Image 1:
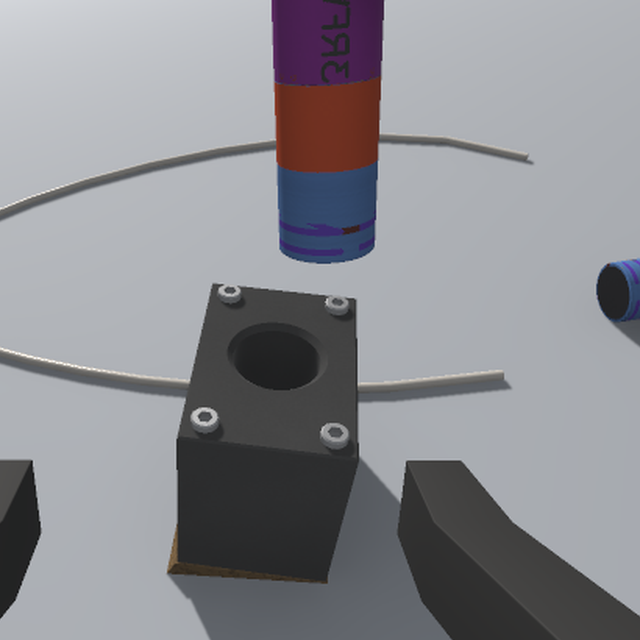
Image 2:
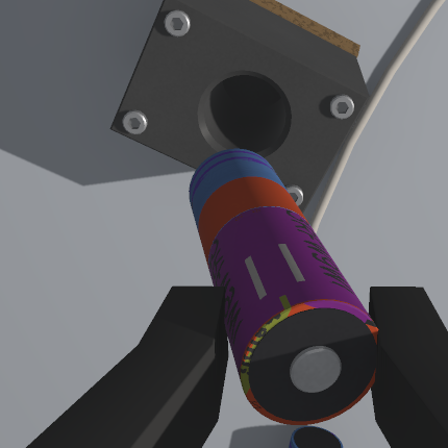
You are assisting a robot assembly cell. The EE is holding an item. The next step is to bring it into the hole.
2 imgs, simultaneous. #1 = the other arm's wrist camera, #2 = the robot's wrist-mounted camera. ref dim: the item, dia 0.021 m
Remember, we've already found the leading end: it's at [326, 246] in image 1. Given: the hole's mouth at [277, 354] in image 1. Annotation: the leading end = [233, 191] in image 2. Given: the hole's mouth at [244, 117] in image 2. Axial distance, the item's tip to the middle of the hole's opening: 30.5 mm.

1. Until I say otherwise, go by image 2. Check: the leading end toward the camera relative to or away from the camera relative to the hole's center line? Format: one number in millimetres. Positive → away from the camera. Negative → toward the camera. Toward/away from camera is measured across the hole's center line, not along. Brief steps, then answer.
Image 2: leading end at [233, 191], hole at [244, 117]
Image 1: leading end at [326, 246], hole at [277, 354]
Let g be the gap along the axis, d the offset away from image 2's camera, and s the offset to the right in image 2
s ≈ 1.8 mm
In image 2 it looks 17.2 mm out along the axis: 0.3 g + 0.95 d - 0.02 s = 17.2
In image 1 it looks 25.2 mm out along the axis: 0.75 g + 0.15 d + 0.65 s = 25.2
Solving: g = 30.3 mm, d = 8.6 mm
Answer: 8.6
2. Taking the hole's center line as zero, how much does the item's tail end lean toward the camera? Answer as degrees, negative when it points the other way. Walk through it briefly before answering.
Leading end at [233, 191]
50 mm back along its center line: [282, 297]
If it were straight, that would be at [206, 309]
The difference has a component of 23.6 px toward the camera
At about 5.11 px/mm, that's 23.6 / 5.11 = 4.6 mm
Its tail end leans asin(4.6 / 50) = 5° that way, so its leading end points away from the camera
Answer: 5
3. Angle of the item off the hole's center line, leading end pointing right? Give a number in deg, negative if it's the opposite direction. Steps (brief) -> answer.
Leading end at [233, 191]
50 mm back along its center line: [282, 297]
If it were straight, that would be at [206, 309]
The difference has a component of 70.6 px right
At about 5.99 px/mm, that's 70.6 / 5.99 = 11.8 mm
Its tail end leans asin(11.8 / 50) = 14° that way, so its leading end points left
Answer: -14
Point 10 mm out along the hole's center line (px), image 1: [281, 323]
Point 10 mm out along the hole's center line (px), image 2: [241, 128]
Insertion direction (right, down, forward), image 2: [0.00, -0.42, 0.91]
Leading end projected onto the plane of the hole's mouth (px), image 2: [244, 147]
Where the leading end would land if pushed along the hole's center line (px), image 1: [309, 348]
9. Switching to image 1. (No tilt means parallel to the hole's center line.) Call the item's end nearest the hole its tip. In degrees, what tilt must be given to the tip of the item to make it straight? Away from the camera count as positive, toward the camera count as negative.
+12°
